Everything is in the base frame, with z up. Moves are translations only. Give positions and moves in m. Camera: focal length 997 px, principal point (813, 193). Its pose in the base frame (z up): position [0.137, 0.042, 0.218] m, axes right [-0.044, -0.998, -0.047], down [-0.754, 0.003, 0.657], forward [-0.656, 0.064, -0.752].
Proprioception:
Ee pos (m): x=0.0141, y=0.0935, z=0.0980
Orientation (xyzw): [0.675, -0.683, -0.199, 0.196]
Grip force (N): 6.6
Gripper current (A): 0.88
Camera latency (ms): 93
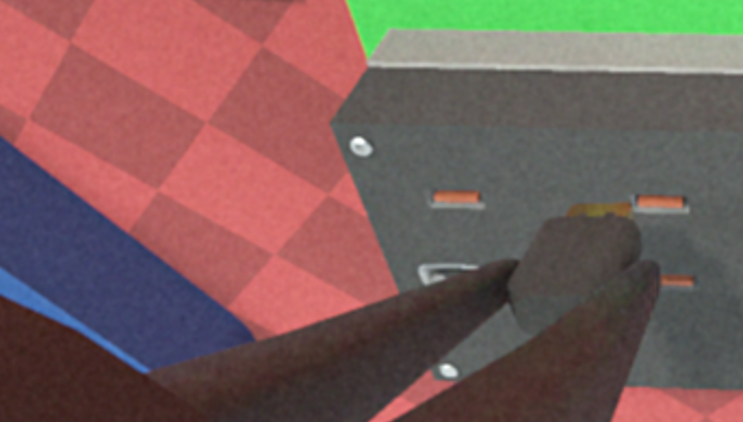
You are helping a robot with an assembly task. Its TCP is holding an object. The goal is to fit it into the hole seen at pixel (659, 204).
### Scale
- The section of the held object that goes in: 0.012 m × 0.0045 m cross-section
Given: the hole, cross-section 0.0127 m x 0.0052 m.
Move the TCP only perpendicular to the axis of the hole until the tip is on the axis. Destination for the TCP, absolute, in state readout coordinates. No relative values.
x=0.0002, y=0.0874, z=0.0980

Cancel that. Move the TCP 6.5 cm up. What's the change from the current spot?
x=0.0000, y=0.0000, z=0.0650
